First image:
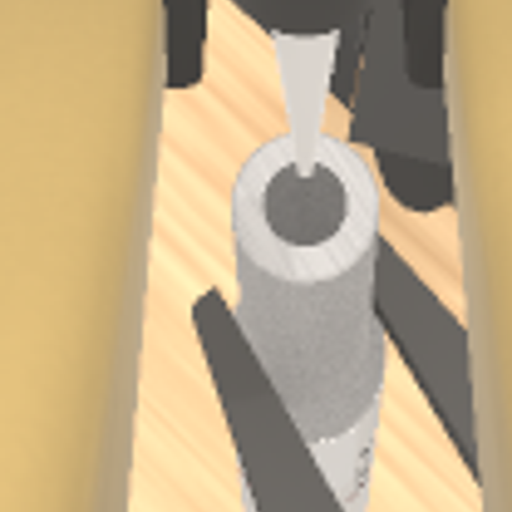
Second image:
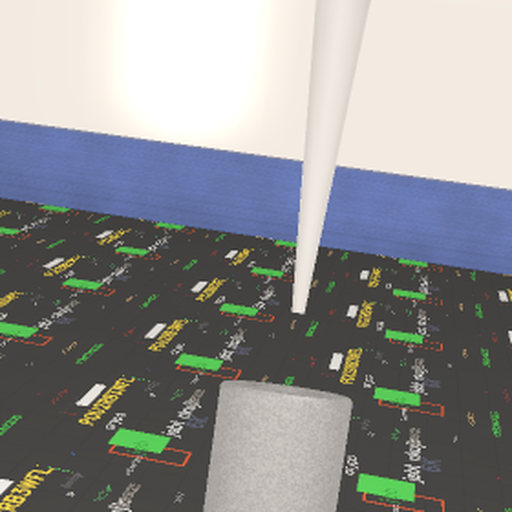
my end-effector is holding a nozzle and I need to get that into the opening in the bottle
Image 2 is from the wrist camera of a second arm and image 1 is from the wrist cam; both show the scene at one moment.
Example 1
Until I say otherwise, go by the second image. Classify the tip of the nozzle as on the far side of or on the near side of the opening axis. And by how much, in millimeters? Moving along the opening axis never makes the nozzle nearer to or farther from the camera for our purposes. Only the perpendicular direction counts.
0.0 mm
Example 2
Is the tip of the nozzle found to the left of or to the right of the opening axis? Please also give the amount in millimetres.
0.0 mm
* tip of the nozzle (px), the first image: (305,170)
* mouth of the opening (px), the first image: (305,203)
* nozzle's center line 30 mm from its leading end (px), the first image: (305,42)
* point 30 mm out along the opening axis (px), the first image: (305,85)
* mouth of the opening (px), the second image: (286,389)
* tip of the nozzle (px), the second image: (297,312)
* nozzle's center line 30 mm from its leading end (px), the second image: (336,47)
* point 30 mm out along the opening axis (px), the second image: (324,130)
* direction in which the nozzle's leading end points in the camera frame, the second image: [-0.14, 0.98, 0.12]
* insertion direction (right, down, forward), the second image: [-0.14, 0.98, 0.12]
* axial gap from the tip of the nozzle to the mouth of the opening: 9.1 mm
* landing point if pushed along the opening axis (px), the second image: (286,389)
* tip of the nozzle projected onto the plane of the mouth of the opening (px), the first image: (305,203)
